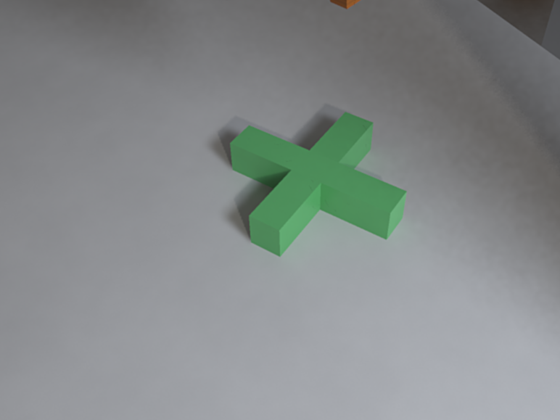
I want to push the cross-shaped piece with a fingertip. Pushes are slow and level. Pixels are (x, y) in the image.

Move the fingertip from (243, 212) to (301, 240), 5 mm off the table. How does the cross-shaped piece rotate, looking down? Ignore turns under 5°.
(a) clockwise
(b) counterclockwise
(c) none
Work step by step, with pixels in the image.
In the image, it goes mostly right.
The center of mass is at (314, 180). Projected to the push's height, it's at (314, 188).
The push's line passes below the center of mass.
Pushing right, below the center of mass, turns it counterclockwise.
Answer: b
